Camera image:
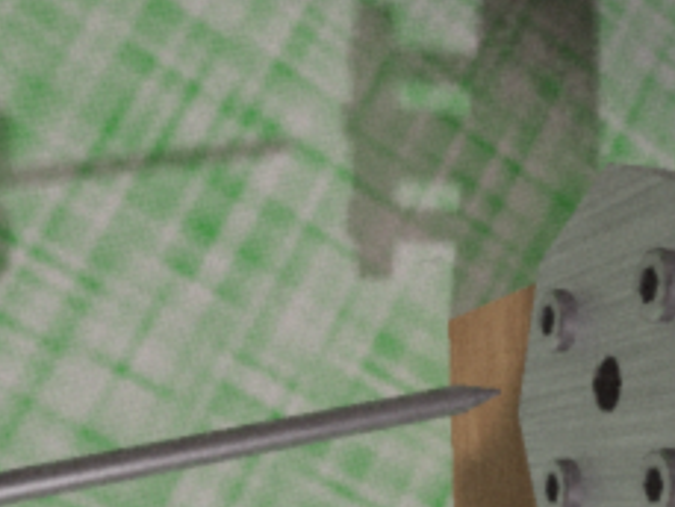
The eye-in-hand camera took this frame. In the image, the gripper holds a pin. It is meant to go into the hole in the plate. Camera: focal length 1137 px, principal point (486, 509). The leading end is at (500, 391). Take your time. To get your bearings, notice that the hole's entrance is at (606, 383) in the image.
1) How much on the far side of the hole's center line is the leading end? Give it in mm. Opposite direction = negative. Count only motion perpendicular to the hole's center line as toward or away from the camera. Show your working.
Leading end at (500, 391), hole at (606, 383)
Gap along the axis ≈ 8.5 mm
Pushed straight in, it lands at (591, 392)
Its miss has a component of 14.9 px to the far side
Scale that way ≈ 5.6 px/mm
Offset = 14.9 / 5.6 = 2.7 mm
Answer: 2.7
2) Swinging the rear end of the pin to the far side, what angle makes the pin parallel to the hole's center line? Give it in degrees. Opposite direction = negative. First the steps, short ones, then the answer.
If it were straight, the pin would be seen about 67° from end-on
It's seen about 68° from end-on
Its rear end leans 68 - 67 = 1° to the far side, so its leading end points to the near side
Answer: -1
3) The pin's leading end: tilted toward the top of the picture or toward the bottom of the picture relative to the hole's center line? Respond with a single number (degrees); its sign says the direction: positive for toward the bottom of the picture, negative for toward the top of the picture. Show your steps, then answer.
Leading end at (500, 391)
30 mm back along its center line: (131, 463)
If it were straight, that would be at (123, 387)
The difference has a component of 76.4 px toward the bottom of the picture
At about 13.61 px/mm, that's 76.4 / 13.61 = 5.6 mm
Its rear end leans asin(5.6 / 30) = 11° that way, so its leading end points toward the top of the picture
Answer: -11
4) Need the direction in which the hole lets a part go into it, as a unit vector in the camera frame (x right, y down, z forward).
[0.92, -0.03, 0.38]
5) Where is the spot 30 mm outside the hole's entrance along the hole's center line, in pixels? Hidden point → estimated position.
(247, 378)
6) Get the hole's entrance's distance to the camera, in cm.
9.6 cm
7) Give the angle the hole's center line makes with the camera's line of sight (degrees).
61 deg
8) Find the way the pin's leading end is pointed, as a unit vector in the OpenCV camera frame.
[0.92, -0.21, 0.34]
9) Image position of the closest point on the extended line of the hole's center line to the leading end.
(513, 382)
